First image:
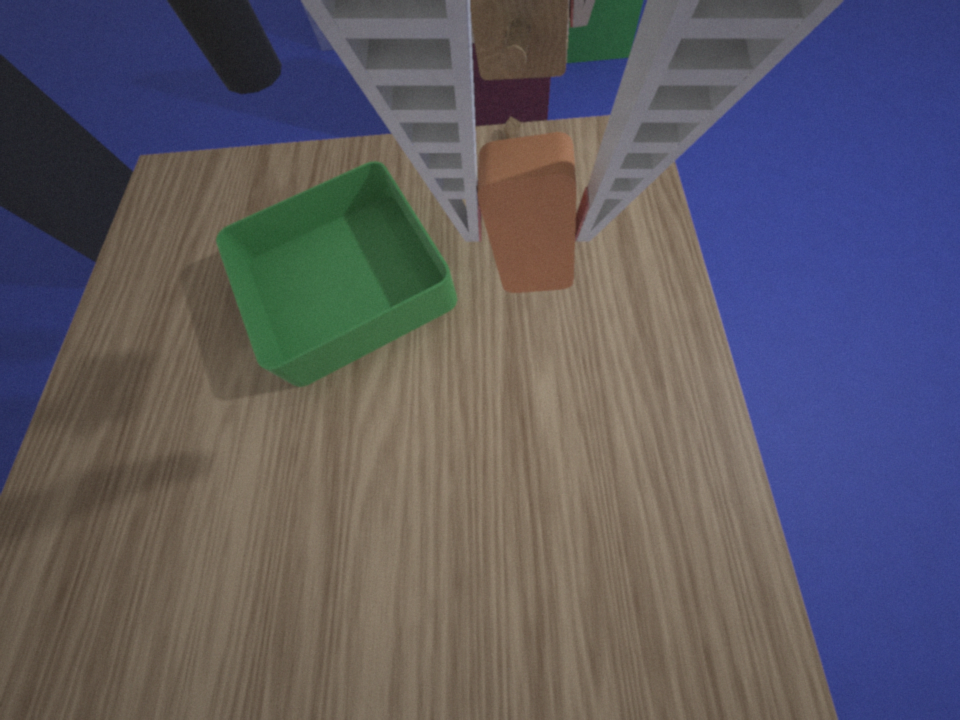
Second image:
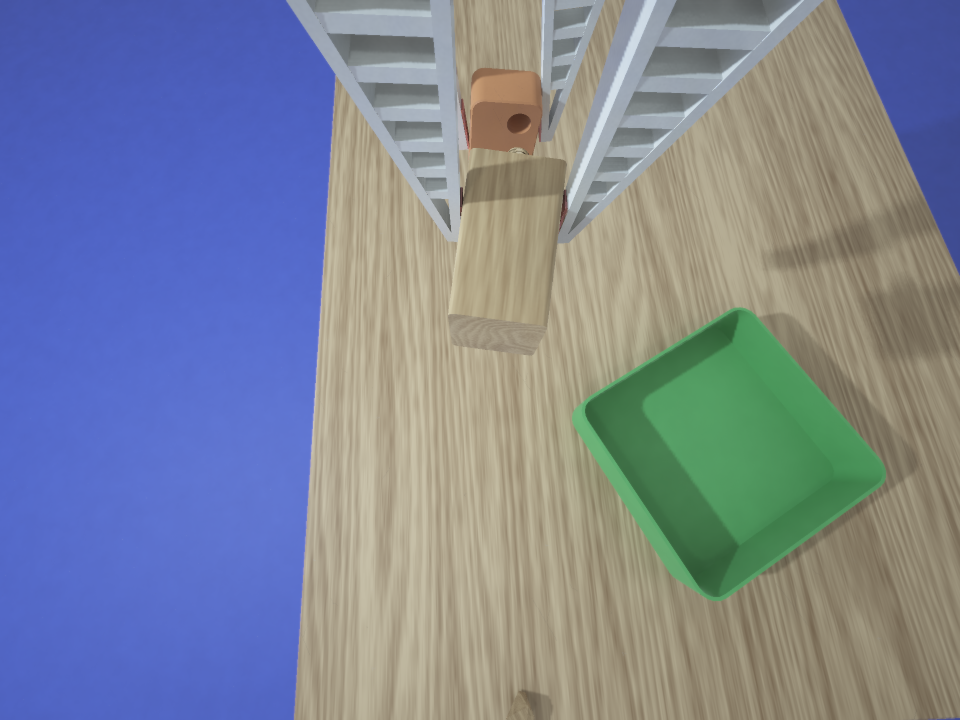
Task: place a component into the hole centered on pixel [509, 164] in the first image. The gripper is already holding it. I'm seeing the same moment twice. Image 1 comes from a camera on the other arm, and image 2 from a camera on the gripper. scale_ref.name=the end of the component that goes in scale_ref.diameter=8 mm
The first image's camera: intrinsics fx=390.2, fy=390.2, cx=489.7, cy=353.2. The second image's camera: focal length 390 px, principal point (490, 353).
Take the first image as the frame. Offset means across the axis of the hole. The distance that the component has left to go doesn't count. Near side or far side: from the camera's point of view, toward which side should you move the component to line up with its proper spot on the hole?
Far side

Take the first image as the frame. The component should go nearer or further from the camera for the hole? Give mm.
Further, 13.0 mm.

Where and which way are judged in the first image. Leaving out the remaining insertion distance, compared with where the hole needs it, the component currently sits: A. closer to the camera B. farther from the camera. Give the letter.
A

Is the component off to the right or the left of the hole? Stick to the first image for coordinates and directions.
It's off to the right.

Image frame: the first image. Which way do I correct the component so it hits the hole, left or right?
left

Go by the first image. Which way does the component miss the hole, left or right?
right

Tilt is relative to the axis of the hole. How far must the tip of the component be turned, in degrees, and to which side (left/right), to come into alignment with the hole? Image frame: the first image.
7 degrees, right
